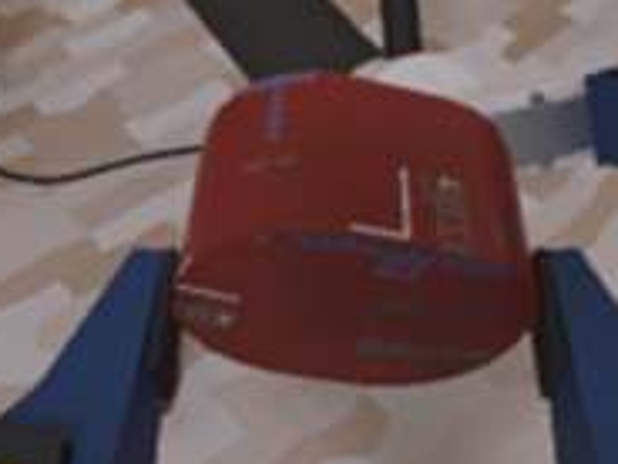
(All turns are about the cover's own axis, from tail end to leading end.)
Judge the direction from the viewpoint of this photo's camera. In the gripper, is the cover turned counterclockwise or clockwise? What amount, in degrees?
18° clockwise
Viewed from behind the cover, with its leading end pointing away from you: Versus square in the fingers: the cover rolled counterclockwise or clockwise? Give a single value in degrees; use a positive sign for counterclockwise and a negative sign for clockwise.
-18
